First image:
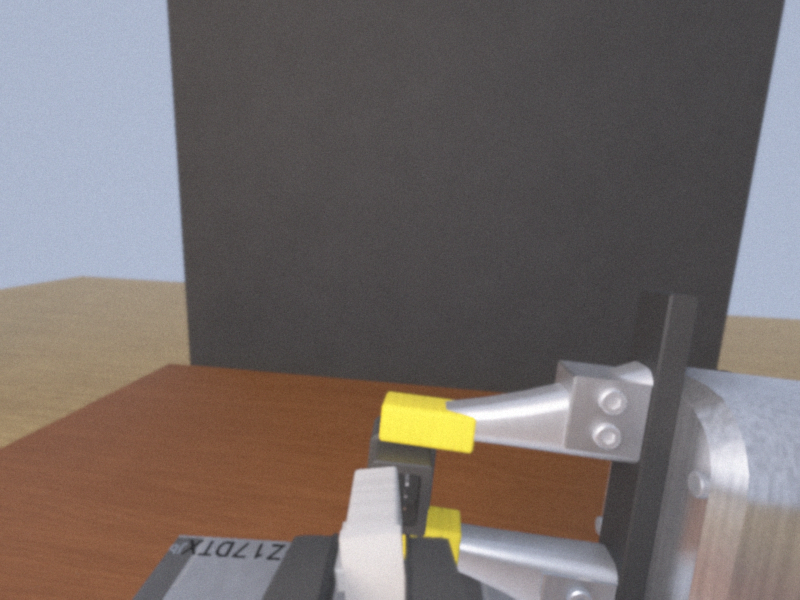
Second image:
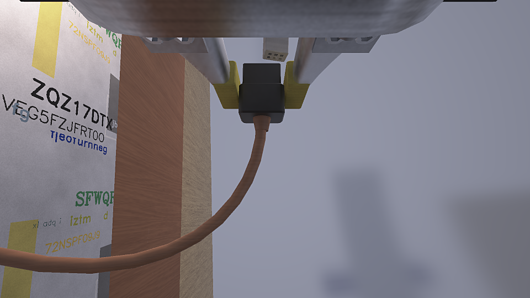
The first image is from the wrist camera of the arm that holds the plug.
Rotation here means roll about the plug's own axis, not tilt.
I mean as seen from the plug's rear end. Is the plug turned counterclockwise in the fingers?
yes
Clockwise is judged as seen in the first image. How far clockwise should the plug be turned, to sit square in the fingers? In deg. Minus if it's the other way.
5
